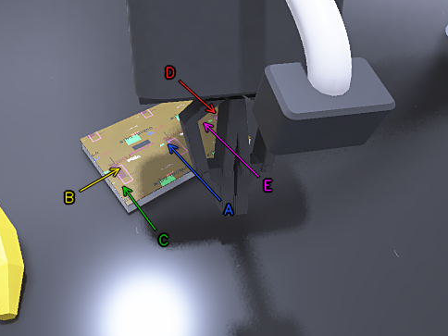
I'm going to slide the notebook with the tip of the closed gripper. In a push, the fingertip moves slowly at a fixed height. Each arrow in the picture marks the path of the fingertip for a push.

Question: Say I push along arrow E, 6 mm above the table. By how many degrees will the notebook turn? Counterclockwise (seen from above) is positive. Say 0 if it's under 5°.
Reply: 32
